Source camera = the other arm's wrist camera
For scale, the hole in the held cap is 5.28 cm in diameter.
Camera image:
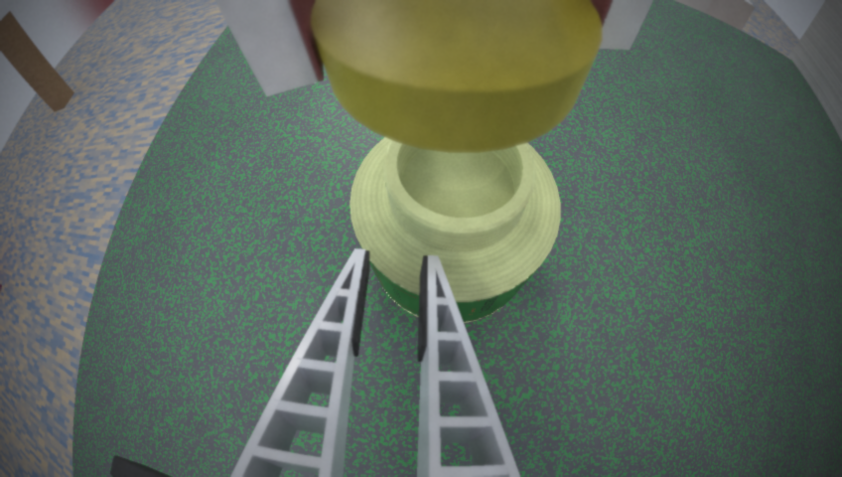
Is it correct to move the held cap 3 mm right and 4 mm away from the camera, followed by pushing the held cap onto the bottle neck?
Not yet. Tilt the held cap's rear end 3° away from the camera, pivoting on its leading end. Then make that move, and guide it straight on.
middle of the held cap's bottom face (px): (455, 52)
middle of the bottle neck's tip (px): (460, 161)
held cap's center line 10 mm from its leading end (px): (457, 15)
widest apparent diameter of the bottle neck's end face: 148 px
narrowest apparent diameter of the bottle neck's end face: 119 px
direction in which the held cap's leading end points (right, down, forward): [0.04, 0.35, 0.94]
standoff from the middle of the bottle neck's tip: 47 mm
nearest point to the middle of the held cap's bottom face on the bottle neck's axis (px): (471, 43)
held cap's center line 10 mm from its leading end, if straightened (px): (457, 14)
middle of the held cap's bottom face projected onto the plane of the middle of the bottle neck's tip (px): (449, 170)
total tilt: 3°
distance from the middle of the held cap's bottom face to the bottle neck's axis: 6 mm
